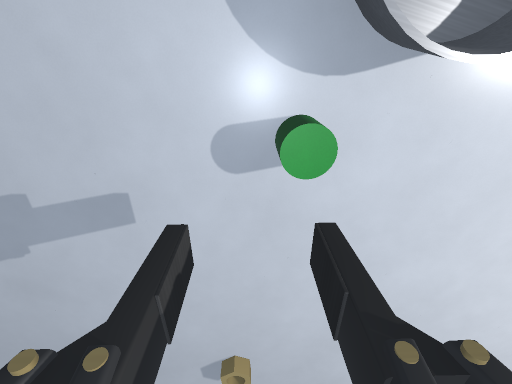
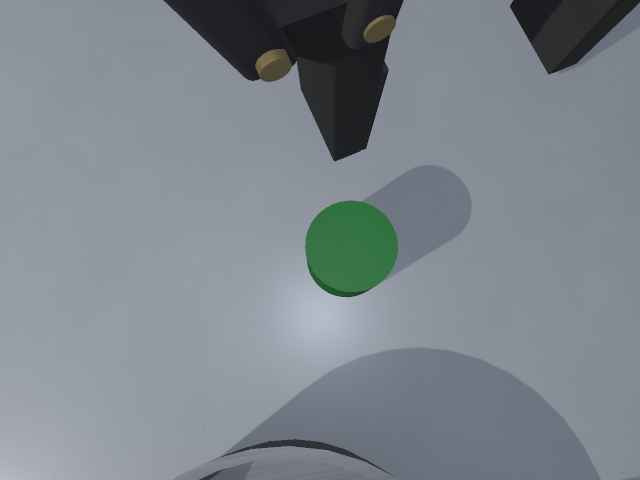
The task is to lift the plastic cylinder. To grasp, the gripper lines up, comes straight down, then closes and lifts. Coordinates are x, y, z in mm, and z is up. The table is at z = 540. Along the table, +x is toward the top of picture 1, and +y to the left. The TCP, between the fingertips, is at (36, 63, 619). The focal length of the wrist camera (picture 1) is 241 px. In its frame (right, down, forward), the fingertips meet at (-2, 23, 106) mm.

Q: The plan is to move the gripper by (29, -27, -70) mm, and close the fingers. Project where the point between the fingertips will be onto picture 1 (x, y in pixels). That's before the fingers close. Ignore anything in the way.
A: (291, 139)

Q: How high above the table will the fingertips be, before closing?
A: 9 mm

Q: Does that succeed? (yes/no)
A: yes

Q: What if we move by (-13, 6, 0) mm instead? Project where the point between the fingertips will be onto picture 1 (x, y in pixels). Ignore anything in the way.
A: (239, 266)

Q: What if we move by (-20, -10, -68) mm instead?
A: (265, 206)

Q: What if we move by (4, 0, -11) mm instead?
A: (251, 222)

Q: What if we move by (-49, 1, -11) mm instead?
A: (250, 300)

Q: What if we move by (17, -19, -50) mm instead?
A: (283, 166)

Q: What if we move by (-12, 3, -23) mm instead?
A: (246, 234)

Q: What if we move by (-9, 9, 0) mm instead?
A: (231, 260)

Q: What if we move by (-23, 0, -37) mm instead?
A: (251, 235)
